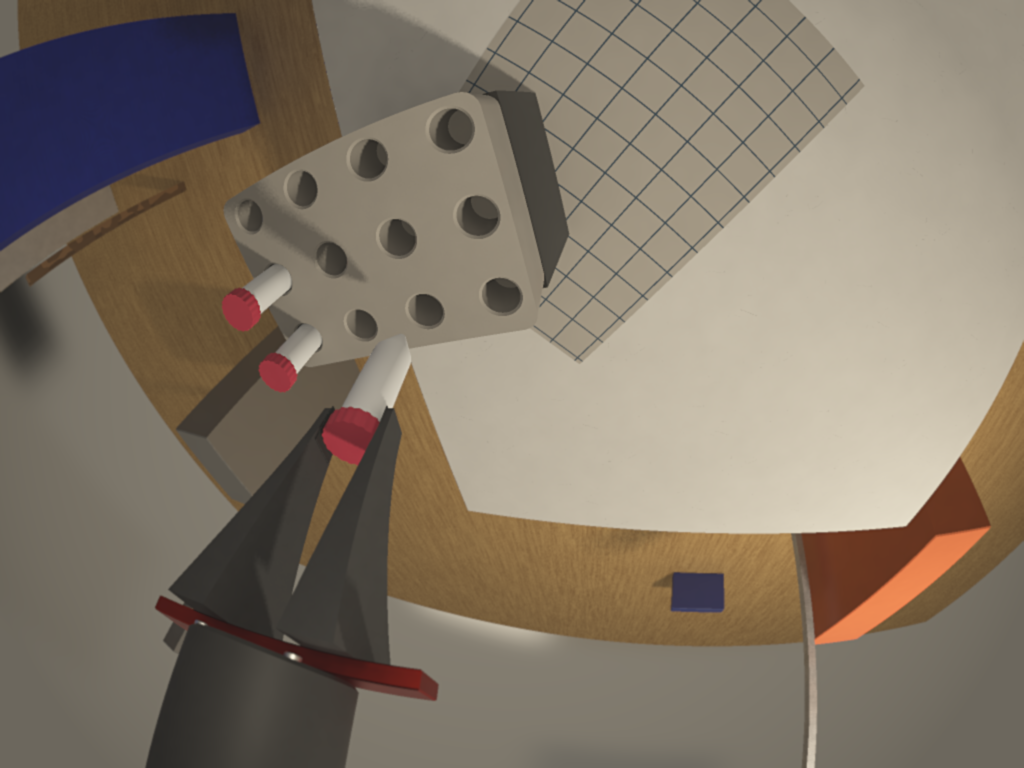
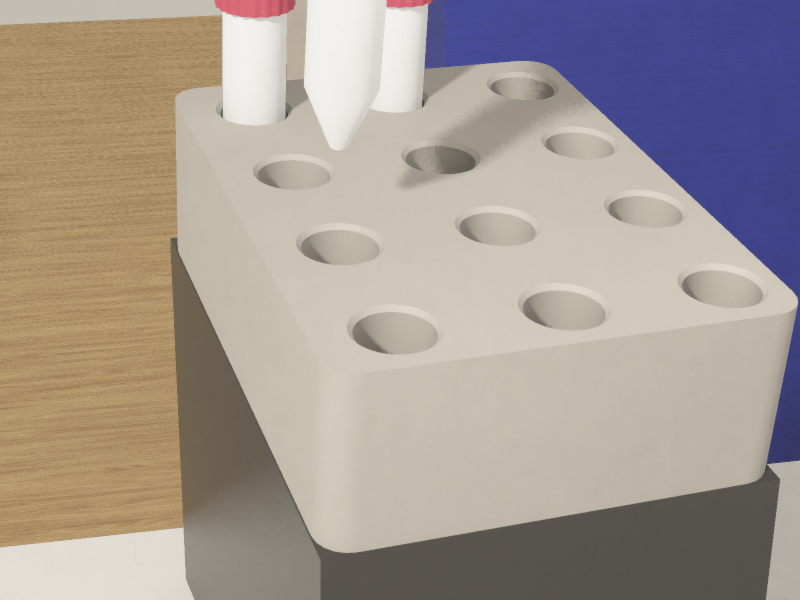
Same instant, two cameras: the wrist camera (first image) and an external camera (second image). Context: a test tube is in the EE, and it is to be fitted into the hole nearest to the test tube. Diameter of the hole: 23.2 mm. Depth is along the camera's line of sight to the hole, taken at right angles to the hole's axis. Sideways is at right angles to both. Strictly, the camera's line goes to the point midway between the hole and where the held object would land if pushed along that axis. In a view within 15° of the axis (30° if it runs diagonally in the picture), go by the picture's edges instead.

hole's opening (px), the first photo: [424, 311]
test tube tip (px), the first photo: [401, 337]
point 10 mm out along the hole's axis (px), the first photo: [419, 319]
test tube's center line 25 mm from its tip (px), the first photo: [389, 362]
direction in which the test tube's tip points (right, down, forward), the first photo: [0.05, -0.61, 0.79]
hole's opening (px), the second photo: [340, 243]
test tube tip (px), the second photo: [338, 145]
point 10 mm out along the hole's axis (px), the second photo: [341, 213]
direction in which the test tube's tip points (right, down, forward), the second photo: [-0.07, 0.82, 0.57]
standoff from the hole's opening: 29 mm
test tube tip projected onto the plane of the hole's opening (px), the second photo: [335, 235]
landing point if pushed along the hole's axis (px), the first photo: [417, 312]
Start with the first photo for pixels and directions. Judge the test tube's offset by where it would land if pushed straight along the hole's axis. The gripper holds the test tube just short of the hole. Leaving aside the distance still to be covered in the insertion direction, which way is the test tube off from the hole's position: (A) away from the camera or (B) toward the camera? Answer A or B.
A
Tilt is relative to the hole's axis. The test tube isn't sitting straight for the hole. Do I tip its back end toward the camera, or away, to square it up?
Away
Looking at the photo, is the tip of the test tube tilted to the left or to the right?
To the left.
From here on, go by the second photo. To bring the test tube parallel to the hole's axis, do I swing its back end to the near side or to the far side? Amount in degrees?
5.0 degrees to the far side
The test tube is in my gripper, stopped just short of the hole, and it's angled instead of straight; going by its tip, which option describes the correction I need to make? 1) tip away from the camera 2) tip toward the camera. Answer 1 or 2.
2
